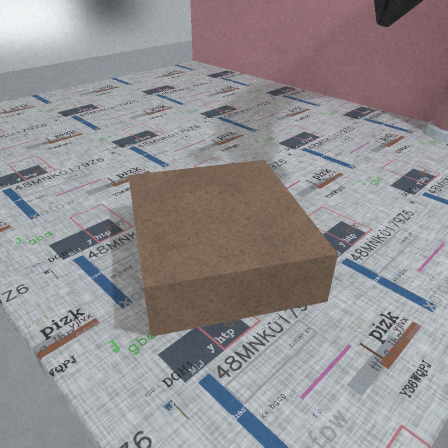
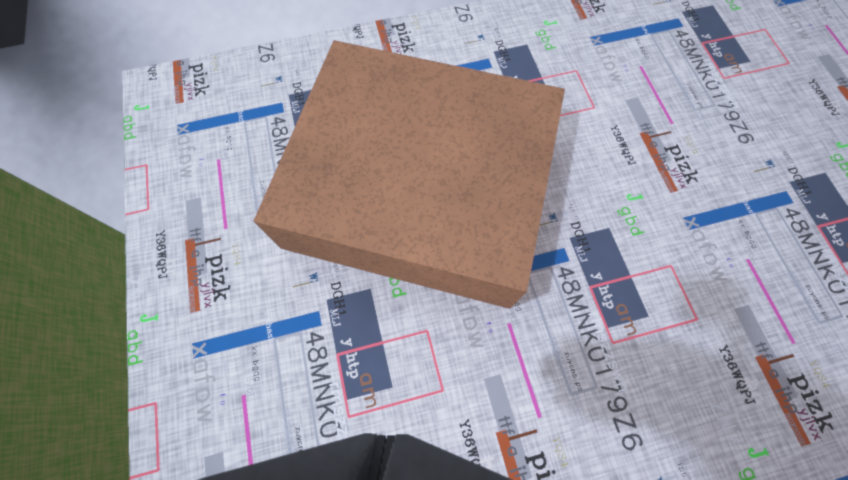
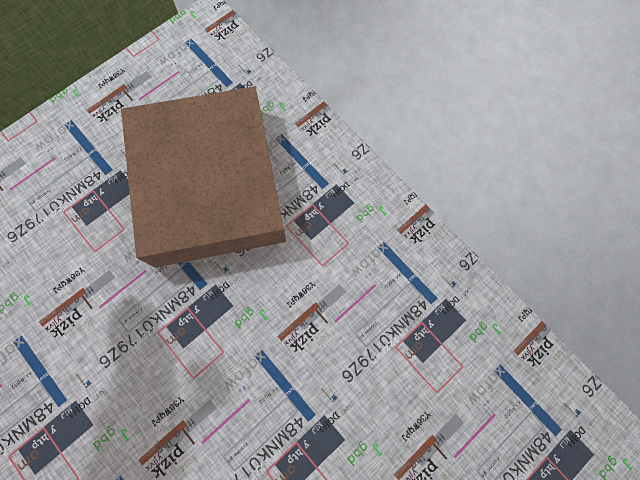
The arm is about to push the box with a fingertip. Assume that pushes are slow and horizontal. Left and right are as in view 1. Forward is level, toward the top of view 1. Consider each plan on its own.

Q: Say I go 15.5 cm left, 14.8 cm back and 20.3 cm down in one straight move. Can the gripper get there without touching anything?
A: No

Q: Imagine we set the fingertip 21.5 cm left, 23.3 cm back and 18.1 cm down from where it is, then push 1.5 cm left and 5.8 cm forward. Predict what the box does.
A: It slides, and turns clockwise by about 15° (seen from above).

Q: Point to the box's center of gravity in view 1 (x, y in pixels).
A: (218, 232)
